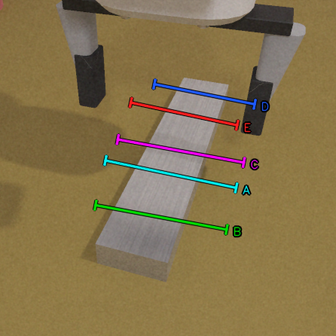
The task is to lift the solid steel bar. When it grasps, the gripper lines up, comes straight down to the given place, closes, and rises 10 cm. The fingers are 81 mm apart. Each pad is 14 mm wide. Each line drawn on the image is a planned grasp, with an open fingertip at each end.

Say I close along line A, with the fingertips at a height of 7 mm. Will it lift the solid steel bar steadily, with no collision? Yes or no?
Yes
